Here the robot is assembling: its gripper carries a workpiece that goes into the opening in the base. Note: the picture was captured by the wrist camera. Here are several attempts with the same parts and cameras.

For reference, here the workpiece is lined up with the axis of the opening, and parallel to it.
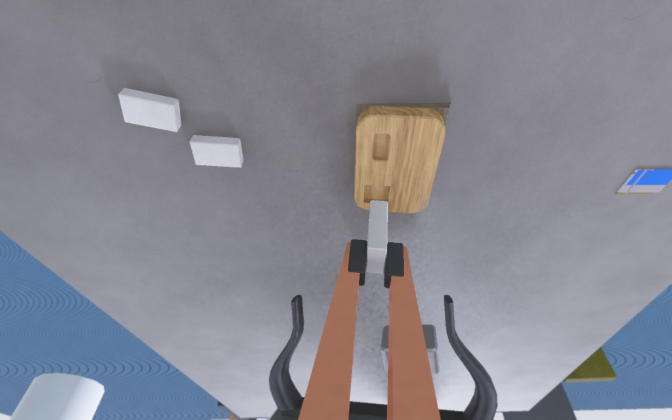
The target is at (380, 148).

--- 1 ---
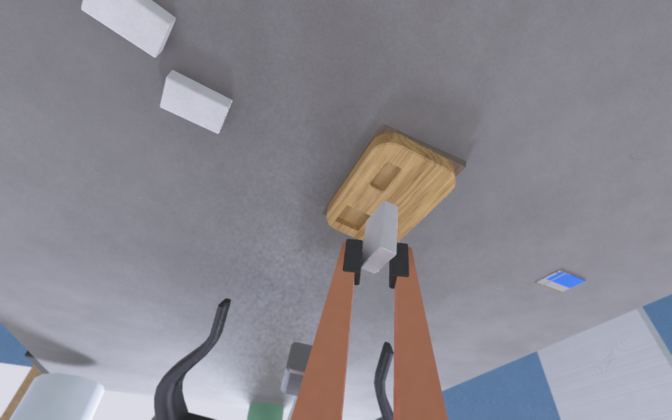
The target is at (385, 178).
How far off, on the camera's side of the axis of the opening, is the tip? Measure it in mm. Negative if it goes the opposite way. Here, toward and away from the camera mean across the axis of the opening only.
-0.4

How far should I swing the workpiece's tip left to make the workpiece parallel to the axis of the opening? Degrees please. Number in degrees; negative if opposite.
0.4

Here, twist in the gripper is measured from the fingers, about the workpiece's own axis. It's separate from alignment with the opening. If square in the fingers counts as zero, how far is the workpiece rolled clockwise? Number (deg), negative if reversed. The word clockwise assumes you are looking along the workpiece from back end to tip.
26.5

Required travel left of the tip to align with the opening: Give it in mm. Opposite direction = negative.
-0.2

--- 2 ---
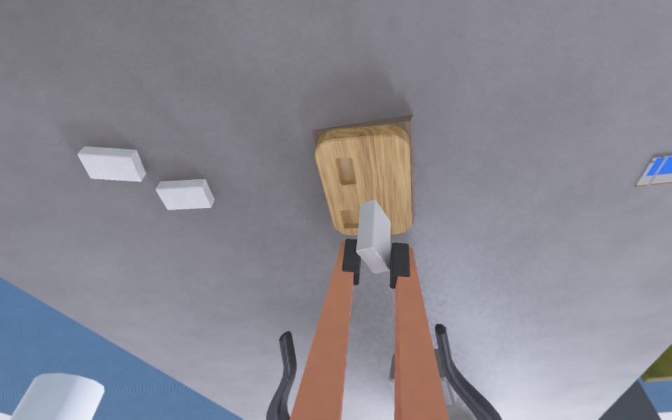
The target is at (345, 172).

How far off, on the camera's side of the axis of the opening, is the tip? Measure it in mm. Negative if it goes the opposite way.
1.4

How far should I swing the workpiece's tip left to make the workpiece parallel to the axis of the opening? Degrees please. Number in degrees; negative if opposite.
-0.1

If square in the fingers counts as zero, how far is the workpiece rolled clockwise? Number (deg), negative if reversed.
-29.8

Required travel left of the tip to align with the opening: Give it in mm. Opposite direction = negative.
15.8

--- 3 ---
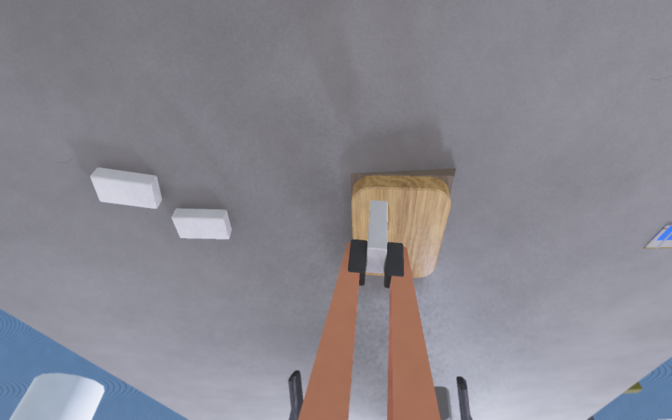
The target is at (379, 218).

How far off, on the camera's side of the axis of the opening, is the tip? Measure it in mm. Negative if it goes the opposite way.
13.3

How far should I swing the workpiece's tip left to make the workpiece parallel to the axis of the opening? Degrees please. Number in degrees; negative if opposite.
0.4

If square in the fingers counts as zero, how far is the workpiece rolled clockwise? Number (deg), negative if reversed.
0.0

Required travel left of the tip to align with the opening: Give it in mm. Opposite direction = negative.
-0.8

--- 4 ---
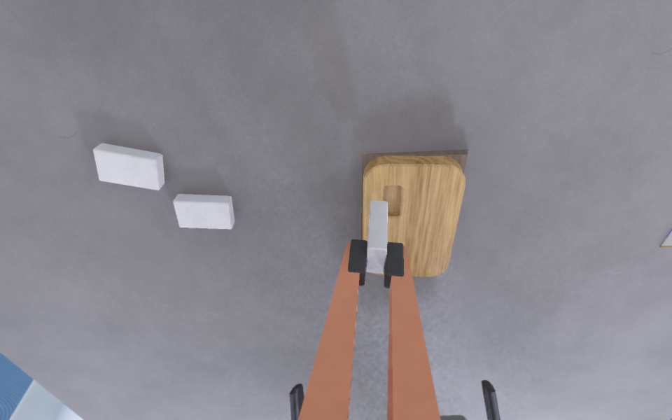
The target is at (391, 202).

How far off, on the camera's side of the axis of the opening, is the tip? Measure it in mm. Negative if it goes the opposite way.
2.5

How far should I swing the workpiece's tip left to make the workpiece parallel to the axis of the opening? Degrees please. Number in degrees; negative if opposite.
2.6

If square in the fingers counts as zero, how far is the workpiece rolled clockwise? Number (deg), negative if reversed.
0.0

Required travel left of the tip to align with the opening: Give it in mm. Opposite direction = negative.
-6.3

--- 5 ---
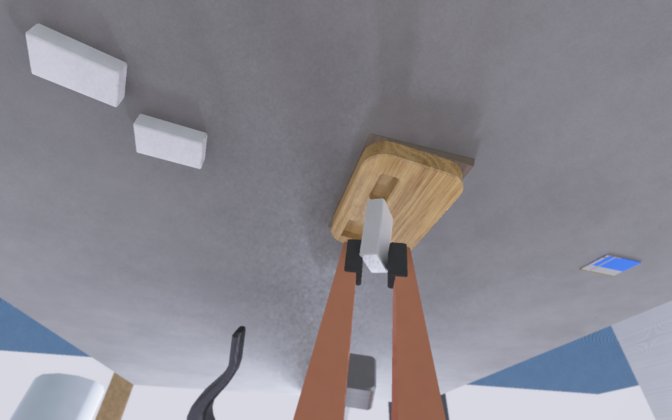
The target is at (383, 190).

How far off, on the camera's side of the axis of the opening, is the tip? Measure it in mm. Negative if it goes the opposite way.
-1.7

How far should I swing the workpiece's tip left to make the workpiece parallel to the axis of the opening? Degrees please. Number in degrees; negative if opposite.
2.3

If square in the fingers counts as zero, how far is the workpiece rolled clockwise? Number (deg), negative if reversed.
-19.6

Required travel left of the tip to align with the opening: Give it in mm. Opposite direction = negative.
-0.4

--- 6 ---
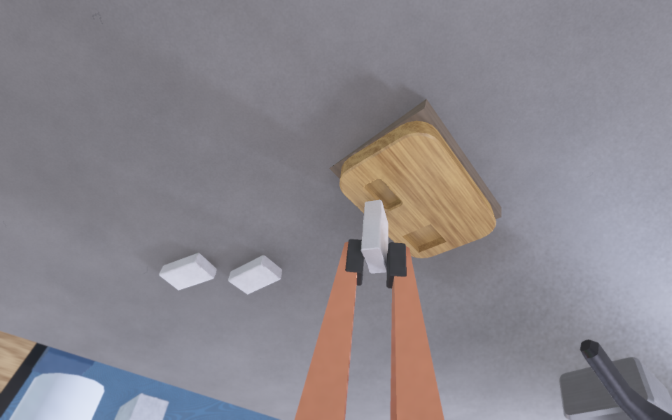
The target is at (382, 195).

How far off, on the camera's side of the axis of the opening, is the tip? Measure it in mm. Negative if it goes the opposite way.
-7.2

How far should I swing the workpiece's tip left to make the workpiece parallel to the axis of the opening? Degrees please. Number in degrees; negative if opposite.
1.3

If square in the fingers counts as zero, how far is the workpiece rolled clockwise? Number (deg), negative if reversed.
-15.8

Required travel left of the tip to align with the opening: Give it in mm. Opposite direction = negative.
-2.5
